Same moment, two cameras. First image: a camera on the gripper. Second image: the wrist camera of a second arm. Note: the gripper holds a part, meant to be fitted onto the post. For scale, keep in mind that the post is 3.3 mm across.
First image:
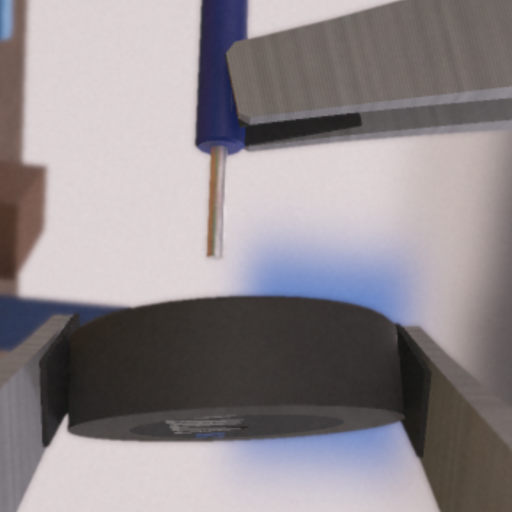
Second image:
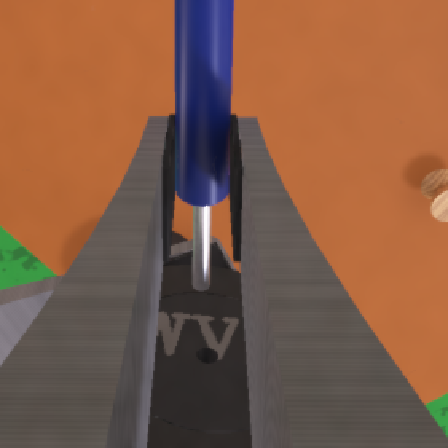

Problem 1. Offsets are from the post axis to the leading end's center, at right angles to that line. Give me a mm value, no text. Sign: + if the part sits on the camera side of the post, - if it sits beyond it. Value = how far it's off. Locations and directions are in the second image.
4

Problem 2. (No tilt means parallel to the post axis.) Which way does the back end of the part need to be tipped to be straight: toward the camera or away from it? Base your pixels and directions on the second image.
The back end needs to be tipped away from the camera.

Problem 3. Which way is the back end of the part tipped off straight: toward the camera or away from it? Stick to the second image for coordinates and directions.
The back end is tipped toward the camera.

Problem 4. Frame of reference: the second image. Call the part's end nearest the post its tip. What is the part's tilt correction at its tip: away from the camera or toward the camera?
The tip needs 4° toward the camera.

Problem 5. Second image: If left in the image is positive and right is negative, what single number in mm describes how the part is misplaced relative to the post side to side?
-1 mm

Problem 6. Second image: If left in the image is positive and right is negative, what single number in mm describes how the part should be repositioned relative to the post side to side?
+1 mm

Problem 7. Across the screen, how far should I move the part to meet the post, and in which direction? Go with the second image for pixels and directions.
1 mm to the left

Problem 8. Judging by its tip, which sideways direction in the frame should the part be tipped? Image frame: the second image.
Left

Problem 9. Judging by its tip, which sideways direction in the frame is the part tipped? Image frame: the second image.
Right

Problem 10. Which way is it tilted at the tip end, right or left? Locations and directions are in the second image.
right
